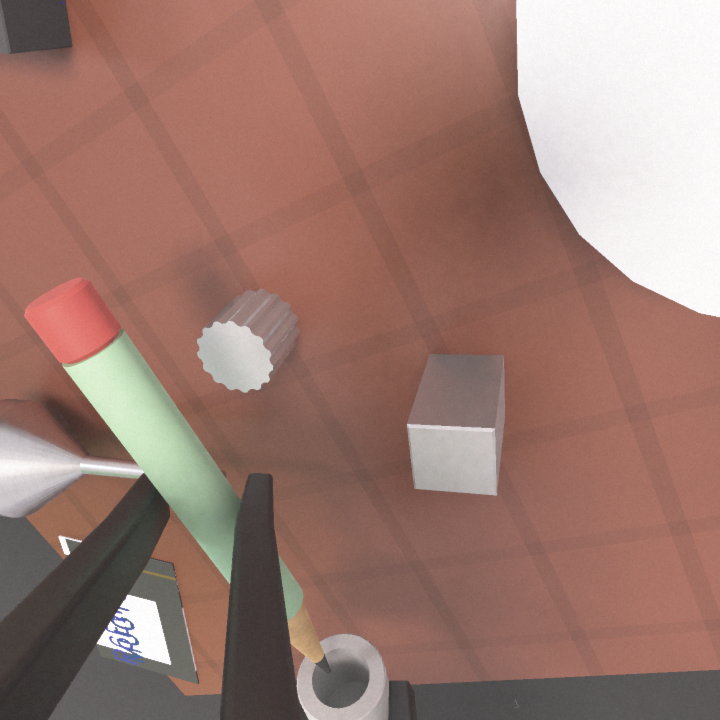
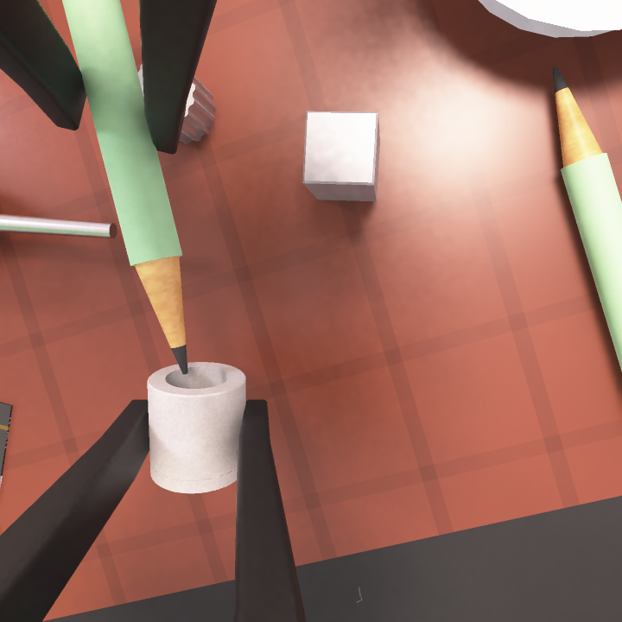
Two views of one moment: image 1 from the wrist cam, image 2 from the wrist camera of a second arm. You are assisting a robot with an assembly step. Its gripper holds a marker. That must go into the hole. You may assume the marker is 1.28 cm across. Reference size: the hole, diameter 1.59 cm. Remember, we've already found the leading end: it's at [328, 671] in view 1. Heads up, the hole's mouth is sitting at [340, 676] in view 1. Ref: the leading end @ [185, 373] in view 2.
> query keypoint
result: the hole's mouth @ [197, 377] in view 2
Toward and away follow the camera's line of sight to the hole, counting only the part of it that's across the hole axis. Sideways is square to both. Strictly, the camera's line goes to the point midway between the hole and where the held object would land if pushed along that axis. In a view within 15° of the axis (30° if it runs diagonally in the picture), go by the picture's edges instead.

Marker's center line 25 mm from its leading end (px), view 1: [288, 615]
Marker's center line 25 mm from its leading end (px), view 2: [161, 278]

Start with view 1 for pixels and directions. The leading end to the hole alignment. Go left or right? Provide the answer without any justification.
Right
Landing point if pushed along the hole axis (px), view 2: [185, 375]

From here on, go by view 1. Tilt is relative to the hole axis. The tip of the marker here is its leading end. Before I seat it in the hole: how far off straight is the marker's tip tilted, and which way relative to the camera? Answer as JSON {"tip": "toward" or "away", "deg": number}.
{"tip": "toward", "deg": 13.0}

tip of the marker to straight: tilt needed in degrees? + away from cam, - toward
+13.0°
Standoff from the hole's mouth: 0.3 mm

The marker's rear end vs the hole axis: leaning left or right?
Left
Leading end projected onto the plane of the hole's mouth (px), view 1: [329, 672]
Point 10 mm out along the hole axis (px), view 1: [333, 659]

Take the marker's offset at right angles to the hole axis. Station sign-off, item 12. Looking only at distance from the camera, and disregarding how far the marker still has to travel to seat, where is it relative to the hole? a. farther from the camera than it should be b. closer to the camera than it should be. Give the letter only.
a
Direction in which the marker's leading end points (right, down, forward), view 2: [0.21, 0.97, 0.11]
